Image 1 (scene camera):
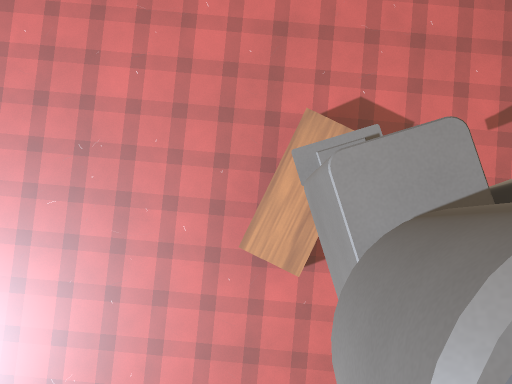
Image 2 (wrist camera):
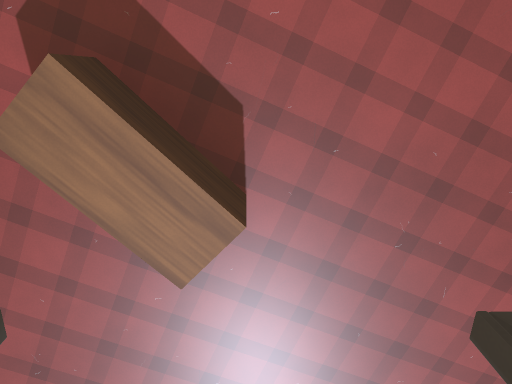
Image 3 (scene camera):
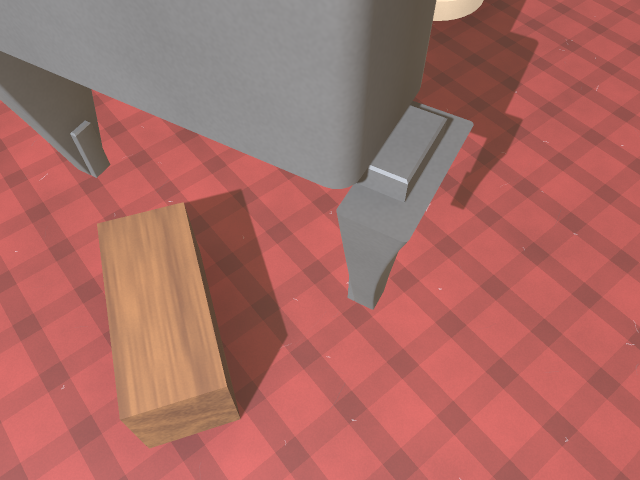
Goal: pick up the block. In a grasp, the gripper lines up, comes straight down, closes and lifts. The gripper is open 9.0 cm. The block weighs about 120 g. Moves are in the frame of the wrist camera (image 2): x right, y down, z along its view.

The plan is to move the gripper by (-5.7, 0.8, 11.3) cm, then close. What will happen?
It slips out as the fingers close.

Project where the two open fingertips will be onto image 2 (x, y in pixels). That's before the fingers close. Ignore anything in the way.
(46, 258) and (226, 259)

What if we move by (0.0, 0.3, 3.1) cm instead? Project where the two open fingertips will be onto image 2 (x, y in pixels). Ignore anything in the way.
(83, 294) and (406, 296)

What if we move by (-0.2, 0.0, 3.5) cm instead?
(83, 278) and (395, 281)

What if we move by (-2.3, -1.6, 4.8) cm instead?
(35, 220) and (314, 223)

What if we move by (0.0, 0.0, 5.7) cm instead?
(118, 263) and (376, 265)

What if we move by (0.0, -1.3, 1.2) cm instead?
(43, 244) and (439, 249)
